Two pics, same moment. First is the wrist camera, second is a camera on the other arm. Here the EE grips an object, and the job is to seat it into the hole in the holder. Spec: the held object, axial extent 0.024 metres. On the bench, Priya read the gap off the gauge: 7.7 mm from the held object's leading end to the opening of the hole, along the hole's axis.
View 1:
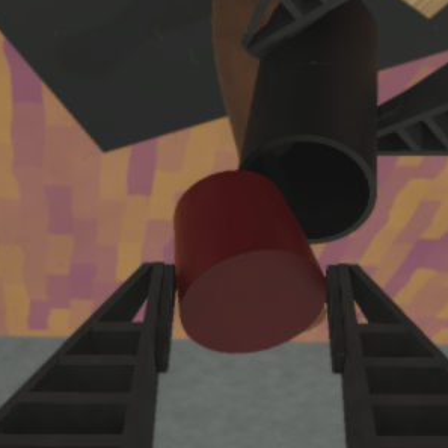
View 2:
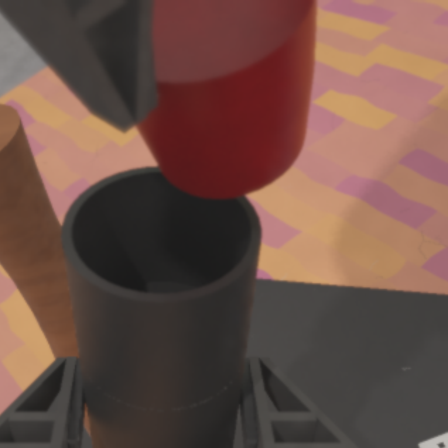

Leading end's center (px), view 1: (229, 214)
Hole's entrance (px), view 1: (305, 193)
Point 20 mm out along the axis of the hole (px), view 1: (297, 265)
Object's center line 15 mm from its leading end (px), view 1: (244, 269)
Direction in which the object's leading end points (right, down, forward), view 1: [-0.21, -0.70, 0.68]
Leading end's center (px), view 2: (228, 135)
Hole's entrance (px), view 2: (161, 228)
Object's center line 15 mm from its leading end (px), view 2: (211, 52)
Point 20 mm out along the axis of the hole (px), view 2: (160, 99)
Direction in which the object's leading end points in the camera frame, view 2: [0.22, 0.41, 0.89]
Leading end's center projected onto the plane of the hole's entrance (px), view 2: (225, 179)
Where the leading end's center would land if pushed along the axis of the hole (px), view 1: (234, 188)
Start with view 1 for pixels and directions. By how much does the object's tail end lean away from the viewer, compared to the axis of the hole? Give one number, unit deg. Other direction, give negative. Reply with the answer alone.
-2
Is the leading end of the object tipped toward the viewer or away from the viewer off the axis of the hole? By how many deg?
2° away
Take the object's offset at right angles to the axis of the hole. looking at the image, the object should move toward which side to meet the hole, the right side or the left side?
the right side
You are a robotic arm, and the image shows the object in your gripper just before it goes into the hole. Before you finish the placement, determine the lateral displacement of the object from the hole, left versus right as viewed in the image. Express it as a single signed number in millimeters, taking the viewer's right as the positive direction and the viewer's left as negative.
-14.0 mm
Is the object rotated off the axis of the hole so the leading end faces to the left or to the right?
Left
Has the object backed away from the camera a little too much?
Yes
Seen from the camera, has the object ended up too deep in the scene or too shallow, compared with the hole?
Too deep
